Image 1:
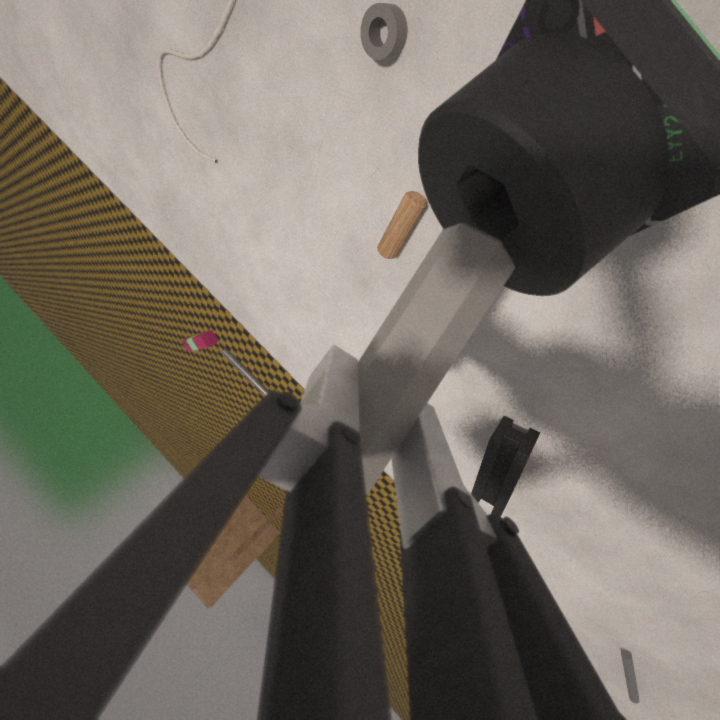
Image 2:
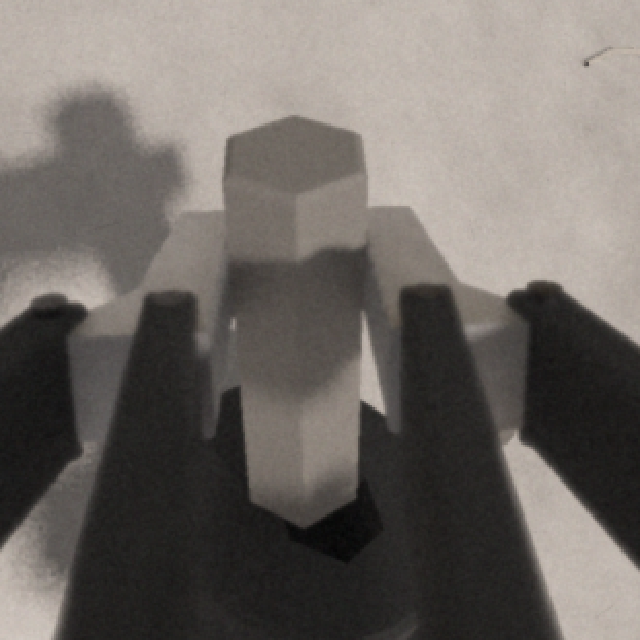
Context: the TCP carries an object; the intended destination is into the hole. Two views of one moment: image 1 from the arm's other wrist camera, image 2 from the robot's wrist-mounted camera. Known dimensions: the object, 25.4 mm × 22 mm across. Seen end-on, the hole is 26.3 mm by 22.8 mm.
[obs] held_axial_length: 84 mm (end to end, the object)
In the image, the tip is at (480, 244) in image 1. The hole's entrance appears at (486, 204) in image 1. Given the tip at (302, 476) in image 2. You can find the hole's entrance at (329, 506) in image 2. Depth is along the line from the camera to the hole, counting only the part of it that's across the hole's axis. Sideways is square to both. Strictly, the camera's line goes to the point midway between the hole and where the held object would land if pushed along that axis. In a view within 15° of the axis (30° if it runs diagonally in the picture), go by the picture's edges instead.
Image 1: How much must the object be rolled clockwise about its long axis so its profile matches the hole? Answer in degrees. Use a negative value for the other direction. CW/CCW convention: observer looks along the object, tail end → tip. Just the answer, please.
-14

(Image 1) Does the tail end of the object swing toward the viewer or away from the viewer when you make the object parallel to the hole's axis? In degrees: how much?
toward, 4 deg

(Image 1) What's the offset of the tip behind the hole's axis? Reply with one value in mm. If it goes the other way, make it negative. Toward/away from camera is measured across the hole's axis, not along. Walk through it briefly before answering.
Image 1: tip at (480, 244), hole at (486, 204)
Image 2: tip at (302, 476), hole at (329, 506)
Let g be the gap along the axis, d the offset away from image 1's camera, and s the offset downward in image 1
s ≈ 8.3 mm
In image 1 it looks 8.1 mm out along the axis: 0.87 g + 0.49 d - 0.02 s = 8.1
In image 2 it looks -8.0 mm across the axis (right is positive): -0.64 d - 0.77 s = -8.0
Solving: g = 8.1 mm, d = 2.5 mm
So: 2.5

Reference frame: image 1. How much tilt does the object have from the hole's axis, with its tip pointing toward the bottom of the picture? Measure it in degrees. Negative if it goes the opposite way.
-18
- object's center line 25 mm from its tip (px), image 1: (436, 313)
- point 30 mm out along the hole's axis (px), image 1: (410, 266)
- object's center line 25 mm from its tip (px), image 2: (301, 400)
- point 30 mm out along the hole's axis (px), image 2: (375, 423)
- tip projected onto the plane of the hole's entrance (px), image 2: (292, 497)
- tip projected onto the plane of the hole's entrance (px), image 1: (499, 228)
